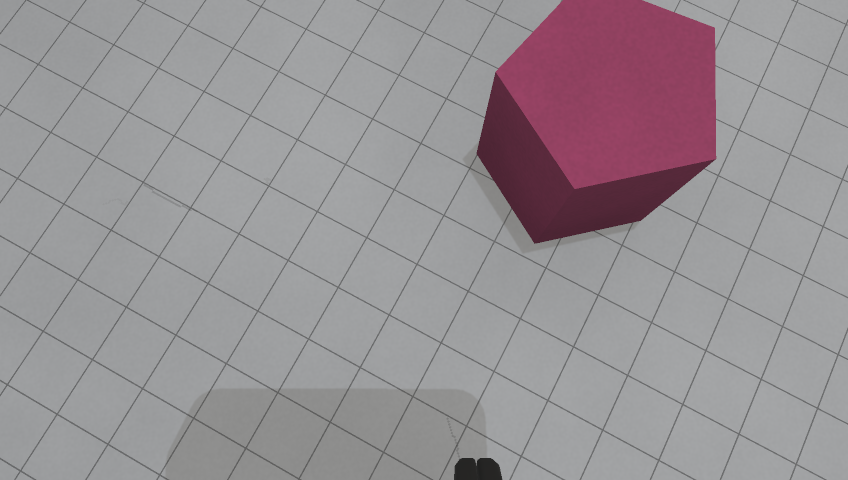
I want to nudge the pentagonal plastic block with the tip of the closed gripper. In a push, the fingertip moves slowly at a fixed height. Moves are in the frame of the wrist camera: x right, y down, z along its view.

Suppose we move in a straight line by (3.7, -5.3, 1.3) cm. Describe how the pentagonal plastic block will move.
It slides, and turns counterclockwise by about 25° (seen from above).
